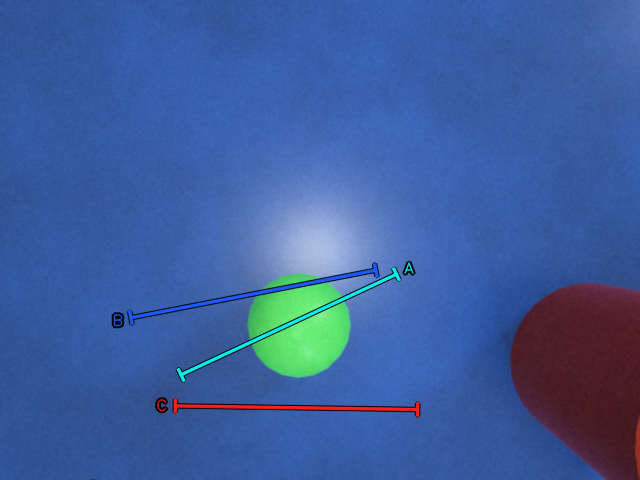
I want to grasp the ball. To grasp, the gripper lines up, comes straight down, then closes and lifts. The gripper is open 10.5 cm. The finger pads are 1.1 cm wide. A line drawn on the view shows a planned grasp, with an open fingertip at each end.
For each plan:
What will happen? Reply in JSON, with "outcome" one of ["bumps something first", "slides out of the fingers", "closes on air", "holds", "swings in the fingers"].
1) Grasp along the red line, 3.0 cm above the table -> {"outcome": "closes on air"}
